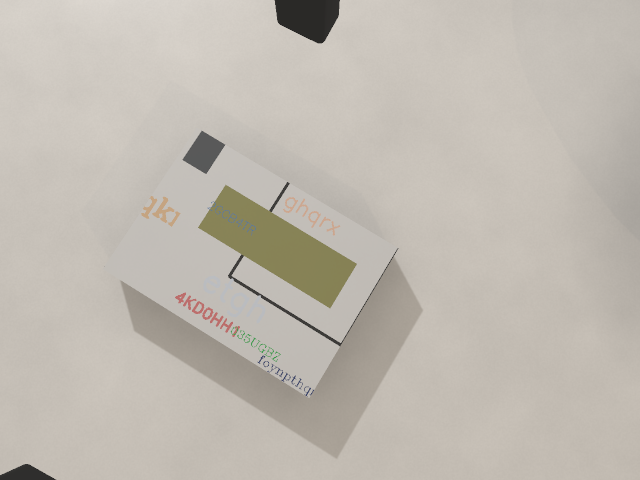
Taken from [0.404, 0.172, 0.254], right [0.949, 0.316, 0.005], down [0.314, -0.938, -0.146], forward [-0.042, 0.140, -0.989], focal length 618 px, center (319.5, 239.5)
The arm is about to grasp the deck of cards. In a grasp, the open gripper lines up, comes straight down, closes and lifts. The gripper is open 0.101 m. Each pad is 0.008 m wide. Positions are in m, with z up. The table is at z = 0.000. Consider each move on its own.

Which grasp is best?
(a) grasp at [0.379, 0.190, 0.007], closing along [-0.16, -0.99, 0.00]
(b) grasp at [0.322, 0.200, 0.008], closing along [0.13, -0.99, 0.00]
(a)

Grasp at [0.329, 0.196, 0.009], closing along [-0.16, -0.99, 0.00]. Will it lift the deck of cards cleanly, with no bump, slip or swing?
Yes

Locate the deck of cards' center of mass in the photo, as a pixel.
[253, 261]
